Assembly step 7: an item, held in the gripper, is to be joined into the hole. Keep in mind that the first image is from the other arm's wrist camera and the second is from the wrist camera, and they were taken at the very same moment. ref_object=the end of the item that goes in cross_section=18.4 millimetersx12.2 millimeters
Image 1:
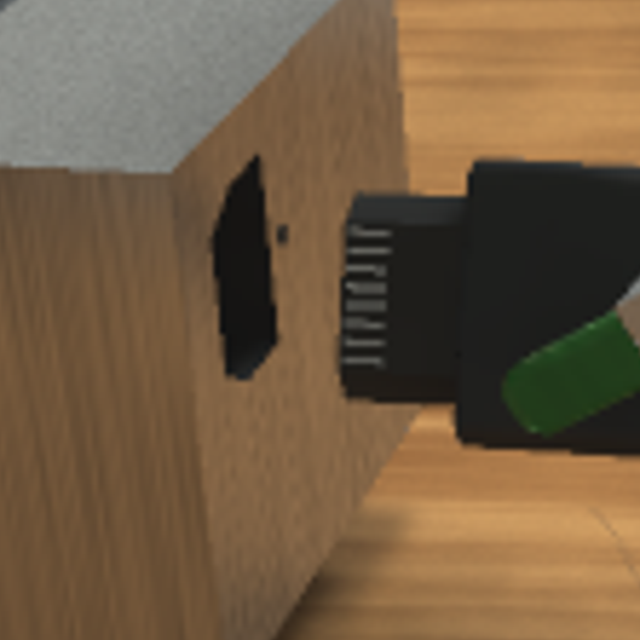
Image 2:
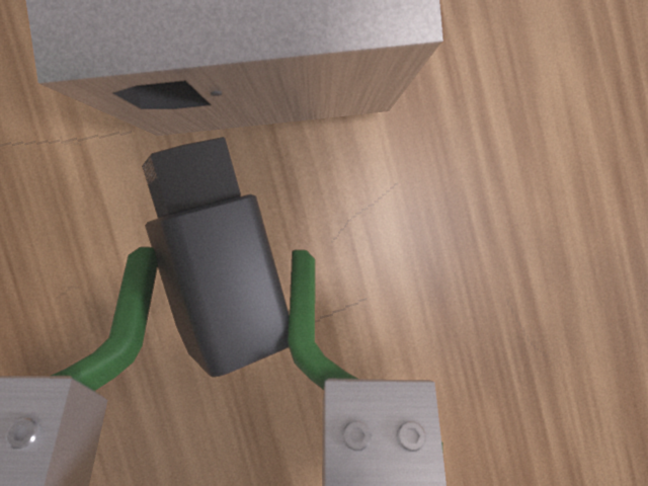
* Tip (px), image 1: [352, 296]
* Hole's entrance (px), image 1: [244, 278]
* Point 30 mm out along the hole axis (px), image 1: [572, 303]
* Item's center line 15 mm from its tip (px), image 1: [521, 305]
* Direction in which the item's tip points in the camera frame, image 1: [-0.98, -0.07, 0.19]
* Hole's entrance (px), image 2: [163, 97]
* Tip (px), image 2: [179, 152]
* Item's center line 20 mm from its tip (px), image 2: [210, 257]
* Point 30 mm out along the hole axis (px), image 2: [185, 264]
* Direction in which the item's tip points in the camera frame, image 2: [-0.25, -0.96, -0.12]
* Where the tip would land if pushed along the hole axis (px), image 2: [172, 99]
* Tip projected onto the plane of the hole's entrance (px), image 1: [250, 288]
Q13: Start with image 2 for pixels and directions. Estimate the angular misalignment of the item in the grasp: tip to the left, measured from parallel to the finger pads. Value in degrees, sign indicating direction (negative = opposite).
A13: 16
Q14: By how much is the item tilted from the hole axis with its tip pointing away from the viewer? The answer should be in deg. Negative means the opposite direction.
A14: 0
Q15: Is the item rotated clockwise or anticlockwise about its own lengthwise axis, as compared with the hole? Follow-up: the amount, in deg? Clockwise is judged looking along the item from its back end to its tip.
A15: 26° clockwise
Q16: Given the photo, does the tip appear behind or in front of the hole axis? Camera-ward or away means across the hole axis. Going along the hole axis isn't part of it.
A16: Behind
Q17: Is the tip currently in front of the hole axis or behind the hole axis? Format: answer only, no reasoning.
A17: Behind
